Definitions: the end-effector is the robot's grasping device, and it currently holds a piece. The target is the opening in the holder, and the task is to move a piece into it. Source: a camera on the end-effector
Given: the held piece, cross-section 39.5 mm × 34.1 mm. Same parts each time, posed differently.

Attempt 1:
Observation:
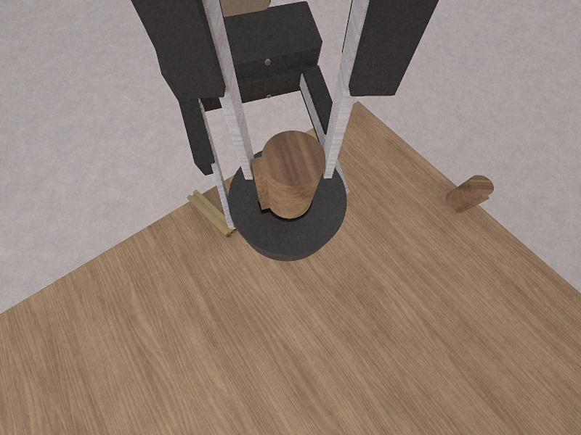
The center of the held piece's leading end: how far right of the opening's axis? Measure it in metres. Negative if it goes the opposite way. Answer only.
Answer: 0.0001

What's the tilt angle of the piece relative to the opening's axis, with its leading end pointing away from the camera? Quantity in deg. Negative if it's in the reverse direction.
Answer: -1

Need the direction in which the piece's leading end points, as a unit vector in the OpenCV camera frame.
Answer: [-0.05, 0.31, 0.95]

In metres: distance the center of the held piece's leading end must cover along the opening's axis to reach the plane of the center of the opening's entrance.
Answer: 0.0032 m

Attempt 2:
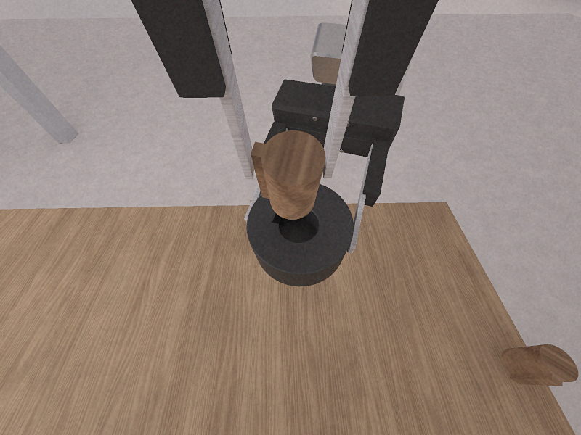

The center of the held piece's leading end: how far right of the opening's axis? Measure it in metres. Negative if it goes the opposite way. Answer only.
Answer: -0.0047

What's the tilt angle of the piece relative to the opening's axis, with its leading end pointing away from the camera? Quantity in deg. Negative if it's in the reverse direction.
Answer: 11

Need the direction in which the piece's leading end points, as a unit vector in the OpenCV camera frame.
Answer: [0.00, 0.33, 0.94]

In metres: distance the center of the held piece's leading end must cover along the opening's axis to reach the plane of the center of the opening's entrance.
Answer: 0.0298 m

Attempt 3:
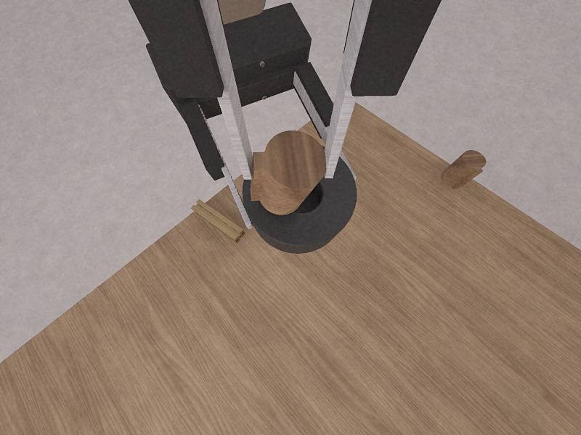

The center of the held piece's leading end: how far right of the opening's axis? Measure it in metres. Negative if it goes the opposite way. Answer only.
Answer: -0.0158

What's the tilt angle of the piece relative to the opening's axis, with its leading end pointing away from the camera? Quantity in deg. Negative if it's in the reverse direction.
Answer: 3

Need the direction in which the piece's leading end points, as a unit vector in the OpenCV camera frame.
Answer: [-0.20, 0.24, 0.95]

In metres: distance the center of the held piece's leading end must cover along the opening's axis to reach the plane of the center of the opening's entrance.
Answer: 0.0080 m

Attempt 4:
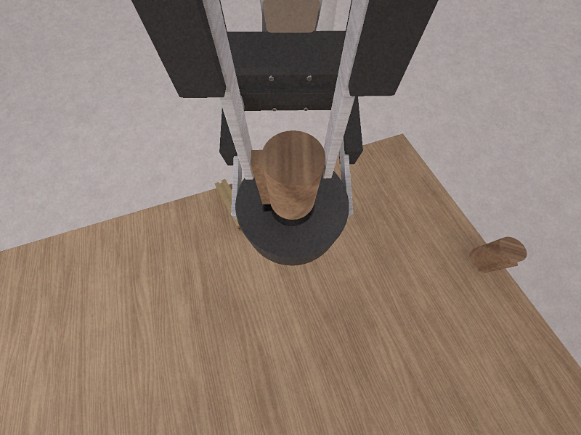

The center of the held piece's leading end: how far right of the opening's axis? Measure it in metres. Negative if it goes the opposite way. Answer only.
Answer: 0.0000

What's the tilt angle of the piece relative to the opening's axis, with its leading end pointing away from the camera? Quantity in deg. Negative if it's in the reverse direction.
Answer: 0

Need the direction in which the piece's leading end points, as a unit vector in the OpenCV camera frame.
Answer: [0.00, 0.33, 0.94]

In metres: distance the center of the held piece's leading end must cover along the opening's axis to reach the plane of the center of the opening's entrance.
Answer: 0.0118 m

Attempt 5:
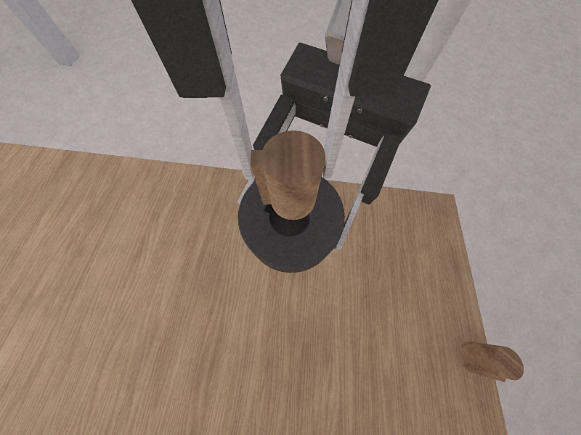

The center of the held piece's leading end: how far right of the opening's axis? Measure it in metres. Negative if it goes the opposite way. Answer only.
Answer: 0.0022

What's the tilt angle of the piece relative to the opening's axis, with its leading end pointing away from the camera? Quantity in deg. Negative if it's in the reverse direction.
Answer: 0

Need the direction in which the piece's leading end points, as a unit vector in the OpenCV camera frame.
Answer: [0.01, 0.34, 0.94]

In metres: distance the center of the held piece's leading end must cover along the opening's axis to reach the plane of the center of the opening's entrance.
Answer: Unclear at this size: roughly 0.0140 to 0.0340 m. A closer look would help.
